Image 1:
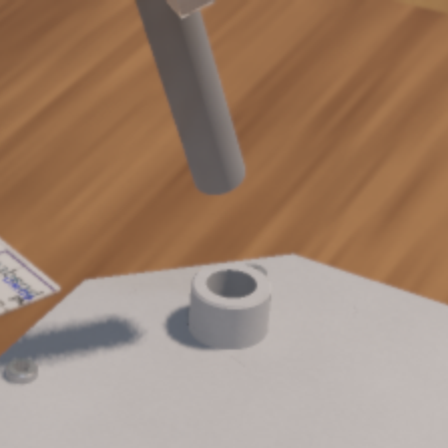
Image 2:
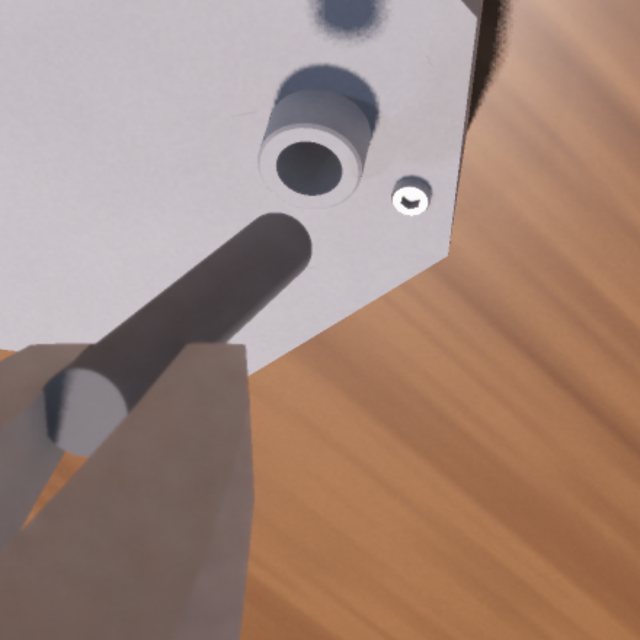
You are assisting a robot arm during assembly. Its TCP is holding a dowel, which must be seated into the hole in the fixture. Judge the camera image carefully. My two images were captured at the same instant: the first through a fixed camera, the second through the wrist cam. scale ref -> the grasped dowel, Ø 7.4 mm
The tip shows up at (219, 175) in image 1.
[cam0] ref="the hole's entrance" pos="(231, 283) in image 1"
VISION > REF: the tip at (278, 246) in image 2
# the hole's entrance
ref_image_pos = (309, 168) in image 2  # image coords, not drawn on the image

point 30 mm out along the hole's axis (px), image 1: (245, 101)
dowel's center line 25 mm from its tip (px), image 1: (178, 41)
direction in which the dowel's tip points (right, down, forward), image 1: [0.27, 0.54, 0.79]
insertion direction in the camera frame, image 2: [0.00, -0.56, 0.83]
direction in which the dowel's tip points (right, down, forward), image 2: [0.12, -0.23, 0.97]
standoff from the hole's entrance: 19.0 mm
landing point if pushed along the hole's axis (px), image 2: (307, 146)
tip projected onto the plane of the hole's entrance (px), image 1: (212, 287)

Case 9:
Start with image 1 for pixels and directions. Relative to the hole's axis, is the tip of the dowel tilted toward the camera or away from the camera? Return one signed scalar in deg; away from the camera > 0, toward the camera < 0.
16

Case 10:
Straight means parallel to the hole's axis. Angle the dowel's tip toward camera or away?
toward

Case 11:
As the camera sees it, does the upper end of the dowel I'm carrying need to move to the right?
Yes

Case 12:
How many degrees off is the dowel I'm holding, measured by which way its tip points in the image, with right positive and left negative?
15°

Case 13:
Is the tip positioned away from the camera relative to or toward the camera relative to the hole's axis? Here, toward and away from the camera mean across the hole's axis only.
toward

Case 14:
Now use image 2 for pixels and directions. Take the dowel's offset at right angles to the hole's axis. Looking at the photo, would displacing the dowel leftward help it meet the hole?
No

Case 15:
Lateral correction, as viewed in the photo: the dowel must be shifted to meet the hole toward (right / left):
Right
